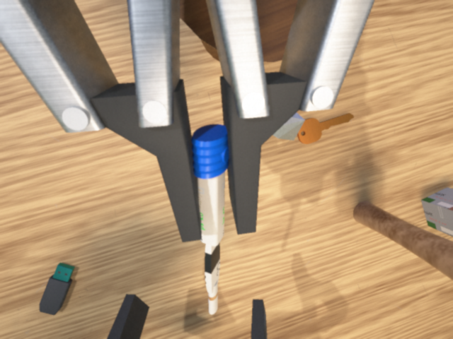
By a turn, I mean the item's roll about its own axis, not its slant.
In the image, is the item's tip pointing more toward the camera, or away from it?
Away
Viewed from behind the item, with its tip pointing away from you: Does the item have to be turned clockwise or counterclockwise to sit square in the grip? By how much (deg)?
Counterclockwise, 30°
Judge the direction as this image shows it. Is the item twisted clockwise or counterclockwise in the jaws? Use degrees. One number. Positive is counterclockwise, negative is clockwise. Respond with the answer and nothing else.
-30
